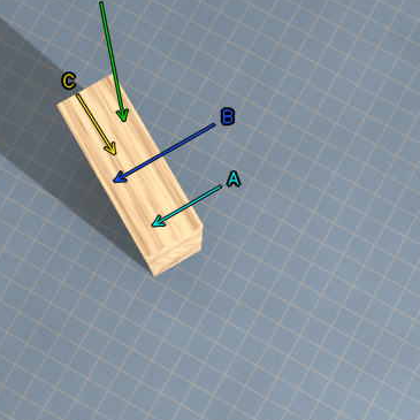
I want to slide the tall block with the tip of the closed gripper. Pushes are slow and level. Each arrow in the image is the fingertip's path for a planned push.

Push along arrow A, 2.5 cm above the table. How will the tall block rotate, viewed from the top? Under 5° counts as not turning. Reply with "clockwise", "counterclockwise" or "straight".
clockwise
